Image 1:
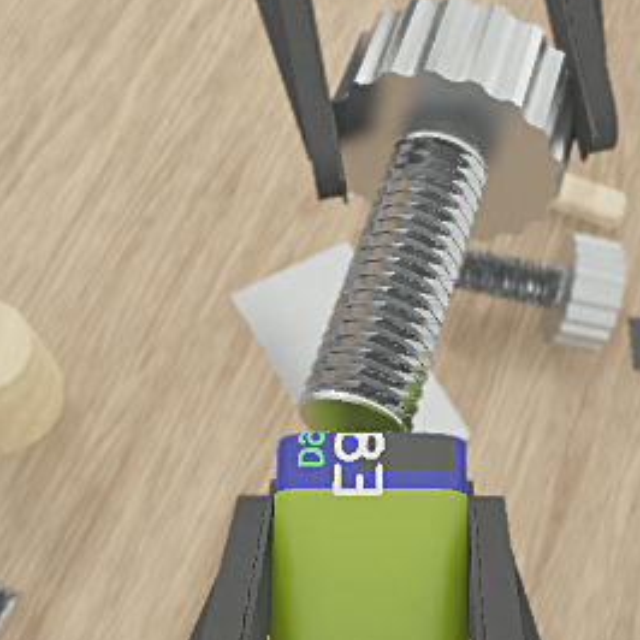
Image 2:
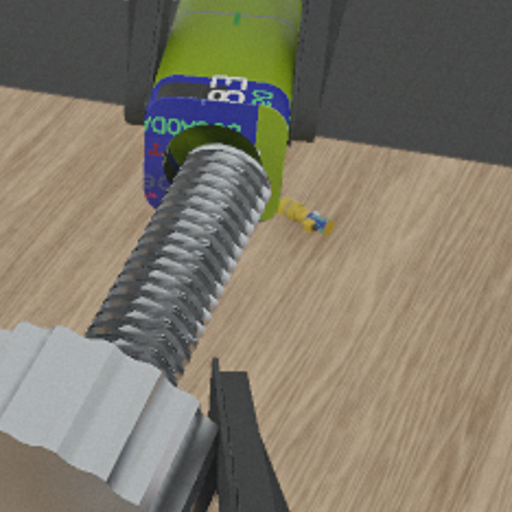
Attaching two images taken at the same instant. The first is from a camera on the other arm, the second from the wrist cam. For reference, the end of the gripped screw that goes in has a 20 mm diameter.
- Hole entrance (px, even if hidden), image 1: (375, 458)
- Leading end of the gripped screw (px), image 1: (351, 427)
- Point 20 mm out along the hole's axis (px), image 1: (377, 344)
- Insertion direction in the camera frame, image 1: [-0.01, 0.94, -0.34]
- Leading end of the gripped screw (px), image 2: (228, 176)
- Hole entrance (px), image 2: (212, 166)
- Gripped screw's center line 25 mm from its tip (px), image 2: (181, 265)
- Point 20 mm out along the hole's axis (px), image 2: (200, 225)
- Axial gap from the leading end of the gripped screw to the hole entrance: 0.0048 m
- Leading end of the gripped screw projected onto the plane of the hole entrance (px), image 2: (231, 163)
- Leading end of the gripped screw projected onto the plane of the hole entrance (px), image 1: (350, 455)

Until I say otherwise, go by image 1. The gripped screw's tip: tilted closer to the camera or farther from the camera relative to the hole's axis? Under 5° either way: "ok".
Closer

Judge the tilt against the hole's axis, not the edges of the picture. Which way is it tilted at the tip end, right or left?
left

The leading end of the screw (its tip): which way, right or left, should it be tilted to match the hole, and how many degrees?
Right, 15°

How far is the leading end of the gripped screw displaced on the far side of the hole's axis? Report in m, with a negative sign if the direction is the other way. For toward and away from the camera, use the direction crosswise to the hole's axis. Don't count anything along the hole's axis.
-0.0012

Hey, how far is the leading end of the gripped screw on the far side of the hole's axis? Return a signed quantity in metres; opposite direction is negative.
-0.0012
